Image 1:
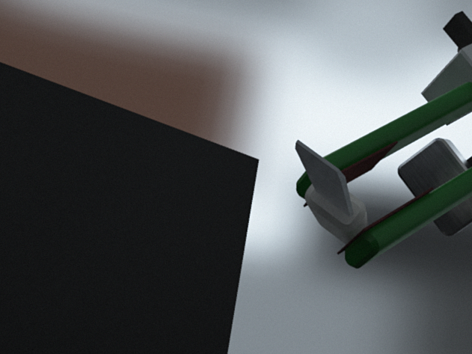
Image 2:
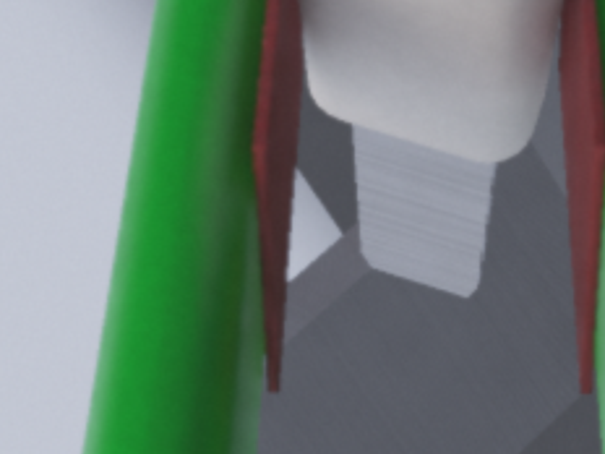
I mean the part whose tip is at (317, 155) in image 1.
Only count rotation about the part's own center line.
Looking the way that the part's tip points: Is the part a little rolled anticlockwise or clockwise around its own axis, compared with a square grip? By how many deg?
17 degrees clockwise
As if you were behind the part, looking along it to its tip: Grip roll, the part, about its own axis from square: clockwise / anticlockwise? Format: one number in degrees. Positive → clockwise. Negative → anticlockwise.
17
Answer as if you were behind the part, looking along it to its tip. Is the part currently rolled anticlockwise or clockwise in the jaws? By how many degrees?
17 degrees clockwise
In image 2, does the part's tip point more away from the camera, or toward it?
Away
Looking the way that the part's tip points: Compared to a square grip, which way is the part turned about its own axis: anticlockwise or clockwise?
Clockwise
